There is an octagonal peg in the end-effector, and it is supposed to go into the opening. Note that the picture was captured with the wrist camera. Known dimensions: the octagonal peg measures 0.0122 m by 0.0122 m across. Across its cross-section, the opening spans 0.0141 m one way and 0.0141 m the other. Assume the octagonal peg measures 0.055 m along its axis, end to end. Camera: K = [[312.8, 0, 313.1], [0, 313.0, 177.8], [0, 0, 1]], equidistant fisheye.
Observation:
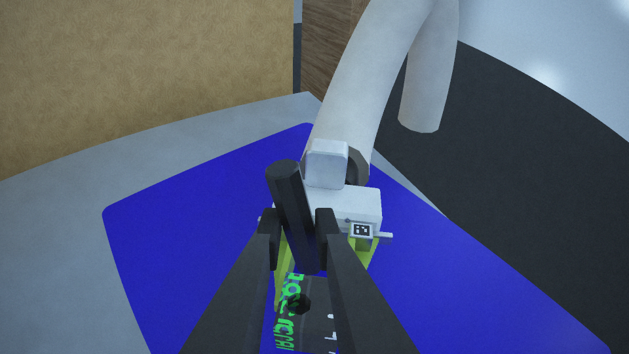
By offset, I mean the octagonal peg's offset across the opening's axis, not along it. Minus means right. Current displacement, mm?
-6.0 mm

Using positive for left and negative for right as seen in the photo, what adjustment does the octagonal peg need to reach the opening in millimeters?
+6.0 mm

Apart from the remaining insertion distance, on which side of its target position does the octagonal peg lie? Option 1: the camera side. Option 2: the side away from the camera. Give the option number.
1

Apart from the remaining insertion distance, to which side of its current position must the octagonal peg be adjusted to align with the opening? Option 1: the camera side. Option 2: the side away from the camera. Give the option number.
2

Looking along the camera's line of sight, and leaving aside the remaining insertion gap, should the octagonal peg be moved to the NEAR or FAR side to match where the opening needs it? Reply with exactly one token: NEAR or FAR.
FAR

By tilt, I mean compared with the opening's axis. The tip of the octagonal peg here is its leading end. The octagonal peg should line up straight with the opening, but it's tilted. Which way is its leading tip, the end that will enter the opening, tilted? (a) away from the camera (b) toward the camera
b

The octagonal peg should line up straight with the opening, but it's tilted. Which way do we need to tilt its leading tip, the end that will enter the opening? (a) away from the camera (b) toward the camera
a

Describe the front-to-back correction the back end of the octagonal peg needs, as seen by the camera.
Leaning toward the camera

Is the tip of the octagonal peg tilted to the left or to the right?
The tip is tilted to the right.

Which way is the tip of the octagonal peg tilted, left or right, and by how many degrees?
Right, 13 degrees

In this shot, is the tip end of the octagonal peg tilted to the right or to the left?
It's tilted to the right.
